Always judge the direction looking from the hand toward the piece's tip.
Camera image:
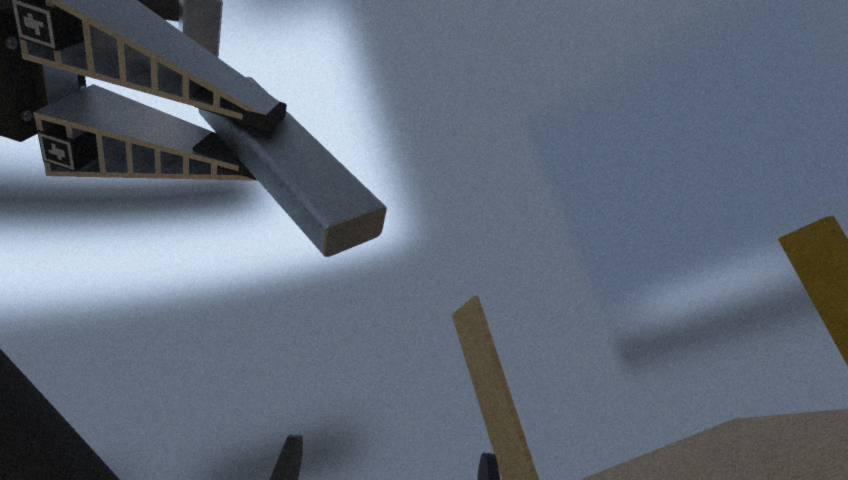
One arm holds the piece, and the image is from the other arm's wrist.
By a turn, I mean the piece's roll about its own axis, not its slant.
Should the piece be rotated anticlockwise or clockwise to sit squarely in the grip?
Anticlockwise
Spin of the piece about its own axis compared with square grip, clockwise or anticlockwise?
Clockwise
